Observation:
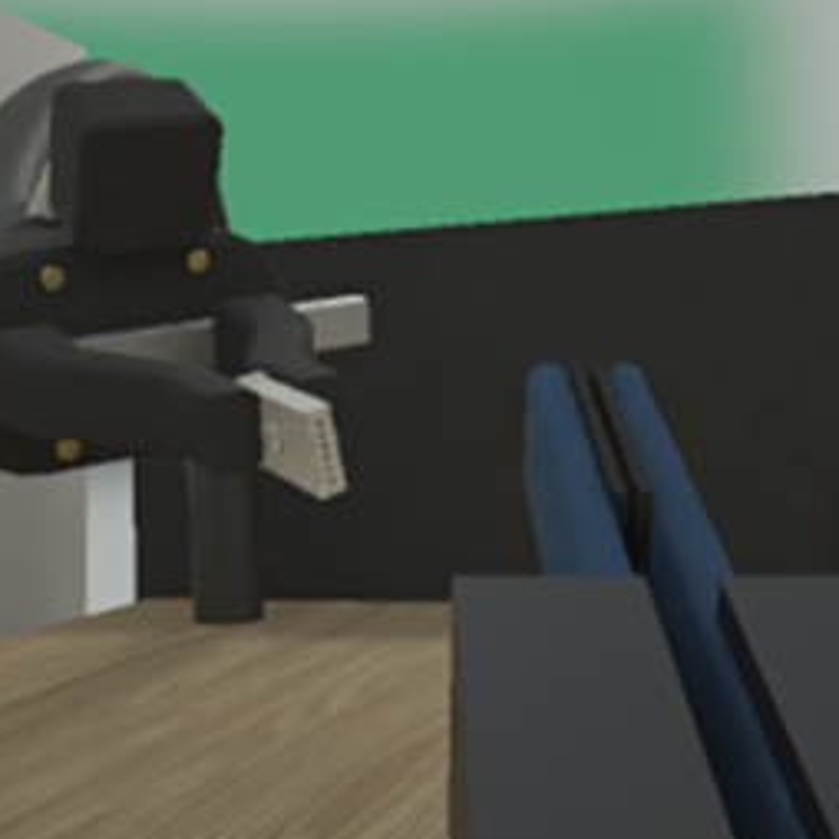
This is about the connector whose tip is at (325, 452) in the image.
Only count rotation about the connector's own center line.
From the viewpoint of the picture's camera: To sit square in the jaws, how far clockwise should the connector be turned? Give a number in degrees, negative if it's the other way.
+8.5
